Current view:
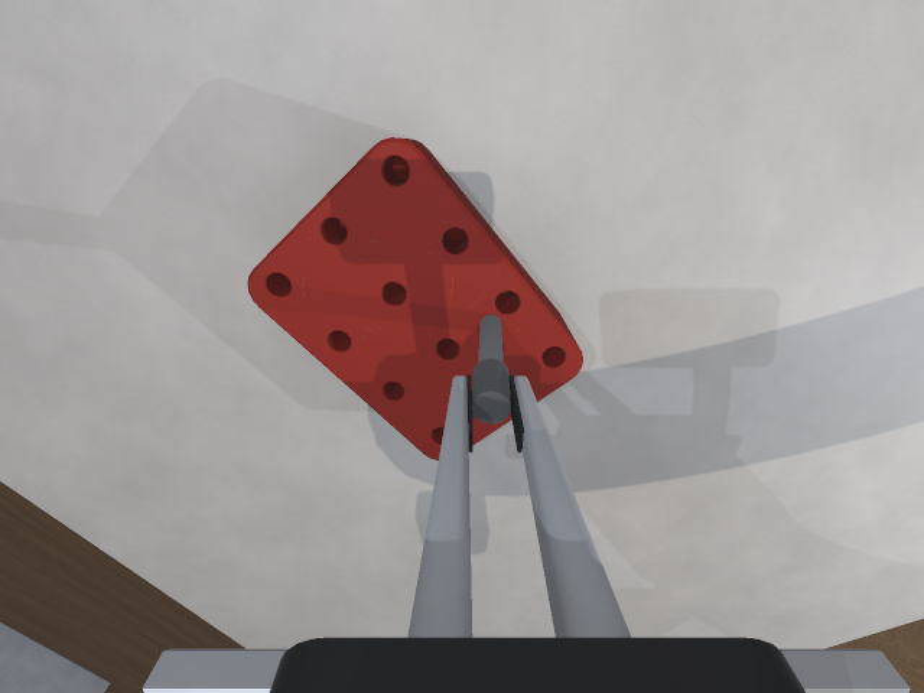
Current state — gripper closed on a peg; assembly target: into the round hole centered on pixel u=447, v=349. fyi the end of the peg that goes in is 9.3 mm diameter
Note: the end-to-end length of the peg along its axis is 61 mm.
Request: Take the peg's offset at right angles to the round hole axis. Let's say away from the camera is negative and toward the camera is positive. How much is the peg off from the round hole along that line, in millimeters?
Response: +12 mm
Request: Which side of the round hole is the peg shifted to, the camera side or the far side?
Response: The camera side, 12 mm.
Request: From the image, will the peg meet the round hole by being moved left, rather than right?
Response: Yes
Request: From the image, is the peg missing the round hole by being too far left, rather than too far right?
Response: No
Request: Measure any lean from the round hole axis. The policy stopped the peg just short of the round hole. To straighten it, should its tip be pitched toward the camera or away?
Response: Its tip should be pitched away from the camera.
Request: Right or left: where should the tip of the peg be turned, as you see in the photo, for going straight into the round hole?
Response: left
